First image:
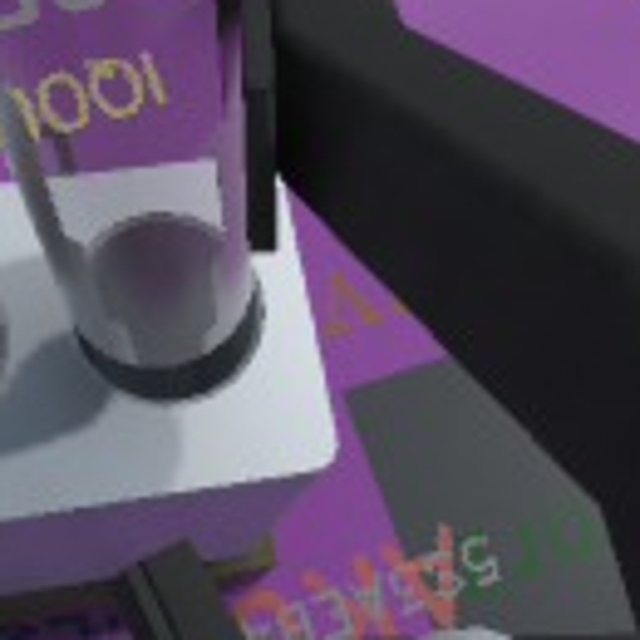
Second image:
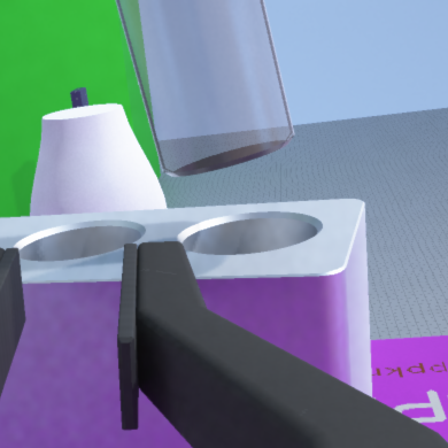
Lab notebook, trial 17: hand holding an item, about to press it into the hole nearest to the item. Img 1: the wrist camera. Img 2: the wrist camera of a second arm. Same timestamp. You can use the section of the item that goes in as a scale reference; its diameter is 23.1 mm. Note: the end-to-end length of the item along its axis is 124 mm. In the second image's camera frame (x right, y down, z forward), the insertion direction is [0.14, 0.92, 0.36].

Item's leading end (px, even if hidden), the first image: [157, 274]
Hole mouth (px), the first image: [165, 306]
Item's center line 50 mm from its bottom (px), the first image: [120, 102]
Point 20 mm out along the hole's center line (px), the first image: [182, 256]
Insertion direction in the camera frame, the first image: [-0.12, 0.43, 0.89]
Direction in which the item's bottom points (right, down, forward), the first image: [0.04, 0.44, 0.90]
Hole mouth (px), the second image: [248, 231]
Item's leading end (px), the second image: [229, 158]
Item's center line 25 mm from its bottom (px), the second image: [191, 8]
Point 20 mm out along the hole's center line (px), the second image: [237, 116]
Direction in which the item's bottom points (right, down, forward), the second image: [0.28, 0.92, 0.28]
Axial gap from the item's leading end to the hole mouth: 13.1 mm
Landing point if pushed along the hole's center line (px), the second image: [236, 231]
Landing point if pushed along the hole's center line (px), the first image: [147, 307]
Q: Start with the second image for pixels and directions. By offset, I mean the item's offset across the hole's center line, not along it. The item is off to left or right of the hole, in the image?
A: Left
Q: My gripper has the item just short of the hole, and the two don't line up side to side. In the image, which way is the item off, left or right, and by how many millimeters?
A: Left, 2.1 mm
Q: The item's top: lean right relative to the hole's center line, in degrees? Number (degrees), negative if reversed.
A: -9
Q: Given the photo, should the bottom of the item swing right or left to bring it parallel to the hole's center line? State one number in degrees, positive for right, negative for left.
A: -9
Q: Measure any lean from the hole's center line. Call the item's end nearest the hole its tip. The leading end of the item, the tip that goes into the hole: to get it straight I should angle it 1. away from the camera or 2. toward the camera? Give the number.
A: 1
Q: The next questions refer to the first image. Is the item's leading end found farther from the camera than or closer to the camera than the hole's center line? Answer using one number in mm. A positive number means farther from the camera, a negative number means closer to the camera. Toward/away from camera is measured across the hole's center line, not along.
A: -0.7
